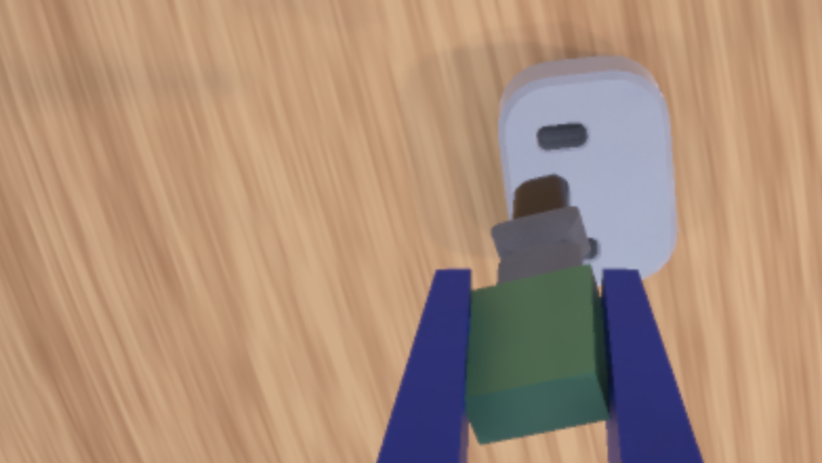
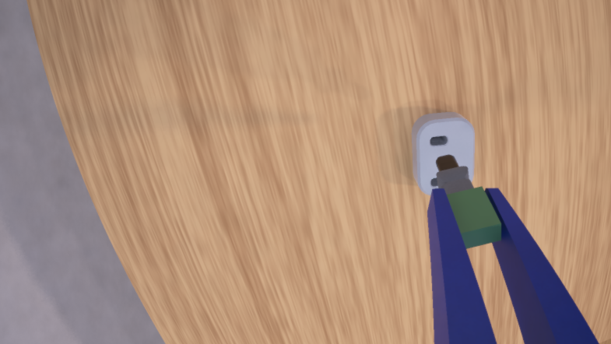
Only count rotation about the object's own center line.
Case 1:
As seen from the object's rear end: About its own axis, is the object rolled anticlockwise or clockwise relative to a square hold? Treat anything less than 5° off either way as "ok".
Anticlockwise

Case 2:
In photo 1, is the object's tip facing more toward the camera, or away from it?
Away

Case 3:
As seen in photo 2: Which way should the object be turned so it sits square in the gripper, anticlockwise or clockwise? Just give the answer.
Clockwise
